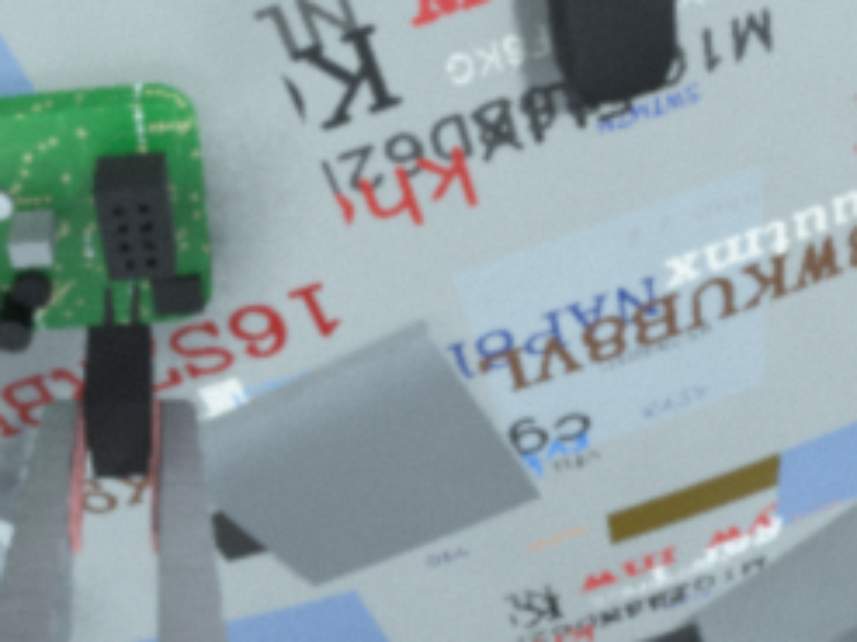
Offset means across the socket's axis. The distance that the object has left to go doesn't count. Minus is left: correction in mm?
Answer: 1 mm
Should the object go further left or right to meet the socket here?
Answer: right
